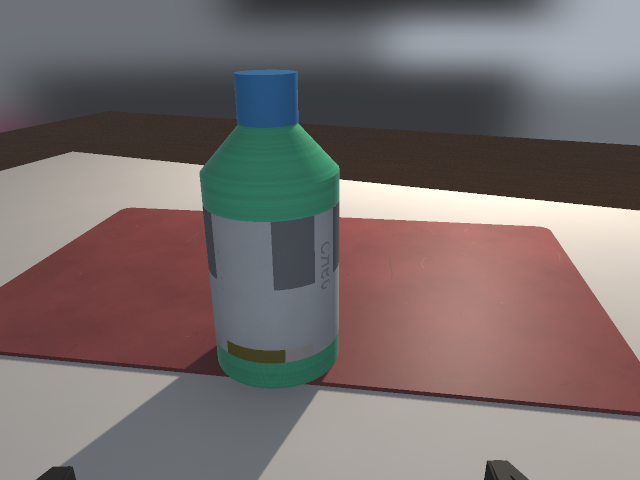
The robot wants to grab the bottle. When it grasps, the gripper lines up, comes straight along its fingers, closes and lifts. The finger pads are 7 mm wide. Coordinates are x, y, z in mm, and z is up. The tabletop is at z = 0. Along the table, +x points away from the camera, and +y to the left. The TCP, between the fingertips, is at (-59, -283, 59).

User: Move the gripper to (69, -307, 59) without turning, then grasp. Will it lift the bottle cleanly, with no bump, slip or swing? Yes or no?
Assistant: No

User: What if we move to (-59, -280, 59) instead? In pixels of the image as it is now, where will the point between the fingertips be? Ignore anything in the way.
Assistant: (270, 473)

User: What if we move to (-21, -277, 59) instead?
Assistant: (270, 378)

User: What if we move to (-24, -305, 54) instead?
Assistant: (355, 397)

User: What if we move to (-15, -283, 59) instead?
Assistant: (290, 367)
